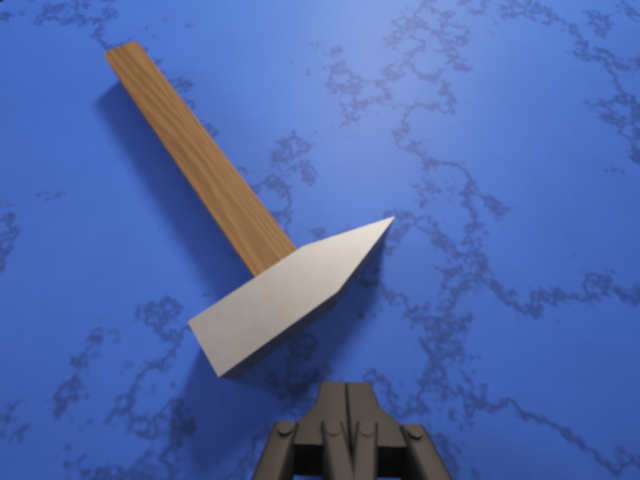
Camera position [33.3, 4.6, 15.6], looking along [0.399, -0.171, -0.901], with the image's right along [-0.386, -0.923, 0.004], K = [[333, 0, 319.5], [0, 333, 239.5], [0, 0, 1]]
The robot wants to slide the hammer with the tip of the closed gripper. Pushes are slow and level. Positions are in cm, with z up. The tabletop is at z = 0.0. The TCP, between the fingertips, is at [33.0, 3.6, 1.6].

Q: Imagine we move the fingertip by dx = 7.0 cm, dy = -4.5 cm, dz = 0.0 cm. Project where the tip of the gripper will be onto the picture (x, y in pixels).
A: [368, 211]

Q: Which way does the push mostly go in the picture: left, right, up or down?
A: up

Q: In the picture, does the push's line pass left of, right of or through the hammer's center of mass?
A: Right of it

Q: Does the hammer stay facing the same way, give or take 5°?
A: No.

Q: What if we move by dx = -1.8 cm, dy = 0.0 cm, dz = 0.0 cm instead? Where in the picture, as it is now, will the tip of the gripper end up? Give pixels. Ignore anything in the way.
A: [366, 449]

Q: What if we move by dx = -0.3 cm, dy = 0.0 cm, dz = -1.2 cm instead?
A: [345, 404]
